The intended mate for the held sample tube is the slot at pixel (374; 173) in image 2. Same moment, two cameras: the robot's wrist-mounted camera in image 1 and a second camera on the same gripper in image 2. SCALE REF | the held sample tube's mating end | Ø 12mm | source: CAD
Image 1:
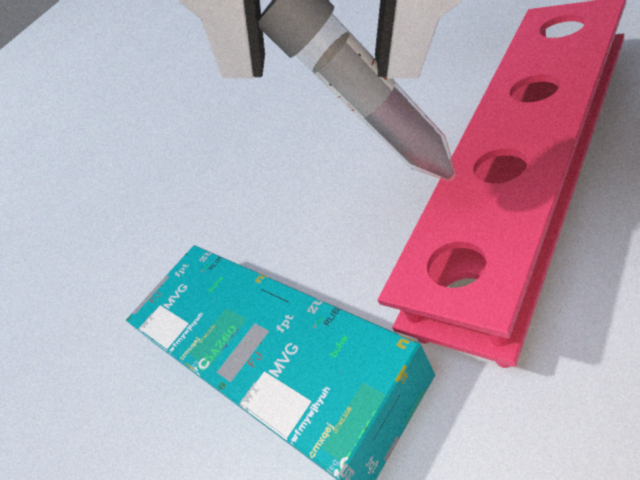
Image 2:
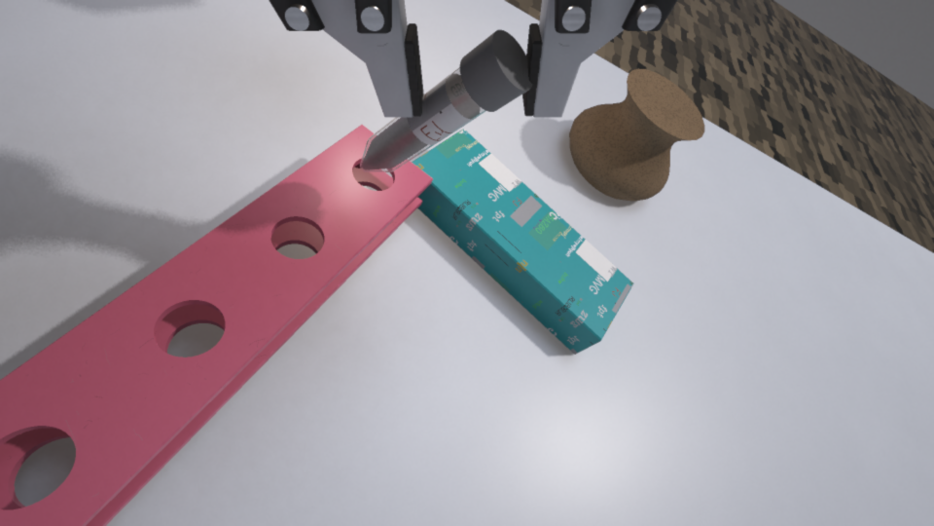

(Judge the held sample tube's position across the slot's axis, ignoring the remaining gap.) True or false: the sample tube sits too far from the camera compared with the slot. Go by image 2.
False

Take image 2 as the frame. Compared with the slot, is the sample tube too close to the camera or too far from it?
Too close

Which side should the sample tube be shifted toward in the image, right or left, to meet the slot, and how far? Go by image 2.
Right, 4 mm

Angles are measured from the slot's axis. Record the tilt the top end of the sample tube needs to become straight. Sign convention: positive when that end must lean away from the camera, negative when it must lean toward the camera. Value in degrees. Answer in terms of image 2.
5.5°

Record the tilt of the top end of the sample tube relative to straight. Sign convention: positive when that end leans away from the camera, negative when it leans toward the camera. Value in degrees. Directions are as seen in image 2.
-5.5°

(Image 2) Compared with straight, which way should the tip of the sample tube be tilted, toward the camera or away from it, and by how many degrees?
Toward the camera, 5.5°

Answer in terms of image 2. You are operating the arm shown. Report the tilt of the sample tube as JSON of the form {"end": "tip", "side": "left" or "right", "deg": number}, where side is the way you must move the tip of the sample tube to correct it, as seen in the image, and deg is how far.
{"end": "tip", "side": "right", "deg": 24.2}
